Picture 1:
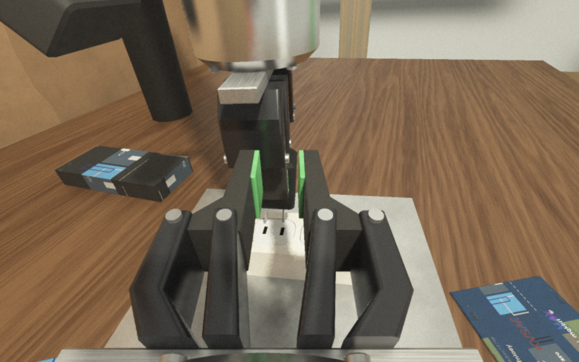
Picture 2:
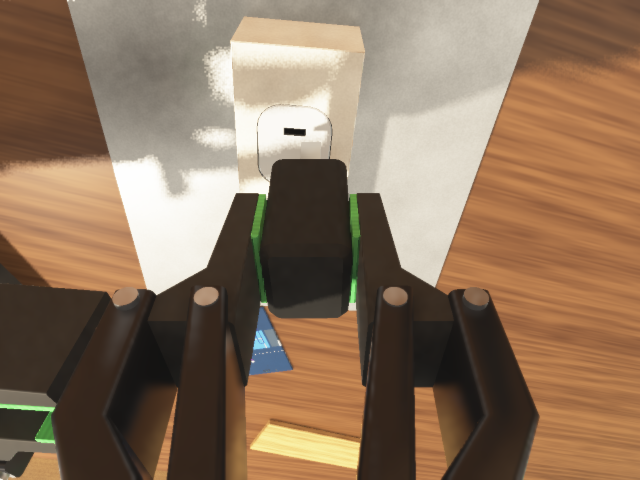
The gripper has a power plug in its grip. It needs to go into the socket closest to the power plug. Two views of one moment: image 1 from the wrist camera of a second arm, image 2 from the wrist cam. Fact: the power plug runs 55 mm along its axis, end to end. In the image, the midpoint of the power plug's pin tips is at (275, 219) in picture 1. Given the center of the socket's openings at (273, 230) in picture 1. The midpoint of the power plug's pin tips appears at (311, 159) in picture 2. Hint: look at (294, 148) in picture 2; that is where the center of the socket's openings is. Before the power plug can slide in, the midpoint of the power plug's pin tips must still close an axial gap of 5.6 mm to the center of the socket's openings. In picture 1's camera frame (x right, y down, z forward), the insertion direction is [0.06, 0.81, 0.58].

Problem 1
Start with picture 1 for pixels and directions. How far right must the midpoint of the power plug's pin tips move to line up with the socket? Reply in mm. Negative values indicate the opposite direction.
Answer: -2

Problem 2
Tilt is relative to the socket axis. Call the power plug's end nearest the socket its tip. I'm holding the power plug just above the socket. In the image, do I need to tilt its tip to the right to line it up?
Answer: Yes

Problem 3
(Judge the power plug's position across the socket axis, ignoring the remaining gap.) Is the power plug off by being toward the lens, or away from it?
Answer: Away from the lens, 6 mm.

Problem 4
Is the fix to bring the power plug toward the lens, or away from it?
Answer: Toward the lens, 6 mm.

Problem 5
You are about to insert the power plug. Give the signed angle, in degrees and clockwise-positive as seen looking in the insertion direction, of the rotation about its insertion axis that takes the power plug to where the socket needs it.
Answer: +5°

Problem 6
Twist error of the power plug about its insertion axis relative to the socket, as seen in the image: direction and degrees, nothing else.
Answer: counterclockwise 5°

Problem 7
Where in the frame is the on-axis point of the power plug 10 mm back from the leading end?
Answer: (274, 209)

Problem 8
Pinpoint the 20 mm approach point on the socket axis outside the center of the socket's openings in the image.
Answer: (270, 210)

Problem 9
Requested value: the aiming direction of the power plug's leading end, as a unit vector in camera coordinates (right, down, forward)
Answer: [-0.02, 0.81, 0.58]

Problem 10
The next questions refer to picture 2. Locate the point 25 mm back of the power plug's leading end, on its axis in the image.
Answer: (309, 208)

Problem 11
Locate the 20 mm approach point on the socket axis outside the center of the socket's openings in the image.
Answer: (290, 180)

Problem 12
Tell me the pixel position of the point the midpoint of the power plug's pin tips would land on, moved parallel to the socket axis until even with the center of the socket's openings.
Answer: (312, 151)

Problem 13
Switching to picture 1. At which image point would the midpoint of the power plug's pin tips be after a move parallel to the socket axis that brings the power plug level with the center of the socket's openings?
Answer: (275, 224)

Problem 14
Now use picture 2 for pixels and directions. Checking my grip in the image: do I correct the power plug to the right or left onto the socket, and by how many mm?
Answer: Left, 6 mm
